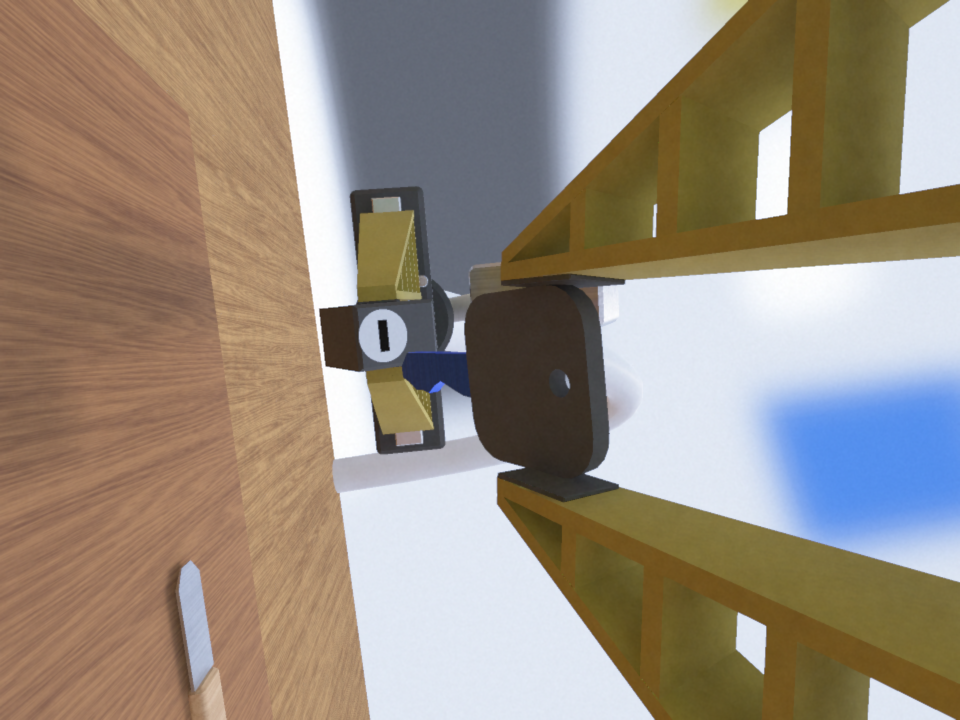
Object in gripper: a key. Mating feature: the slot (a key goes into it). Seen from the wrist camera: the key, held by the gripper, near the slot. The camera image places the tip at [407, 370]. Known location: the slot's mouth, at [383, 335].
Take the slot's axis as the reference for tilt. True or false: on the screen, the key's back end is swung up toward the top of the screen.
True

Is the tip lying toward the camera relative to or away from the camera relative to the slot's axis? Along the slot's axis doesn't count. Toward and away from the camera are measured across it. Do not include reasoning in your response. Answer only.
toward

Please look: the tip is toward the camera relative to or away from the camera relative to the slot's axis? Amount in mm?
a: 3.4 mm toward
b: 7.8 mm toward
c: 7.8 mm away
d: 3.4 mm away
b

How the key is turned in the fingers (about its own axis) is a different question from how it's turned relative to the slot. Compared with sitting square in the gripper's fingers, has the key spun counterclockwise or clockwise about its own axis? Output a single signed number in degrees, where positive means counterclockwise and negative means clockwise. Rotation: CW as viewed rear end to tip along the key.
7

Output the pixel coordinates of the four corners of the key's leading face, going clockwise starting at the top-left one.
[401, 366], [411, 364], [412, 375], [402, 377]

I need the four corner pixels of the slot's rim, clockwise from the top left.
[377, 320], [386, 319], [390, 351], [380, 352]

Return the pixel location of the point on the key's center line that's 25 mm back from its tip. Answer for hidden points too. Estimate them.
[475, 375]

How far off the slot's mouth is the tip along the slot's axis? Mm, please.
28.9 mm

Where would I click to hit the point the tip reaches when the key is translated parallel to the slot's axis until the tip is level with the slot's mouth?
[353, 363]
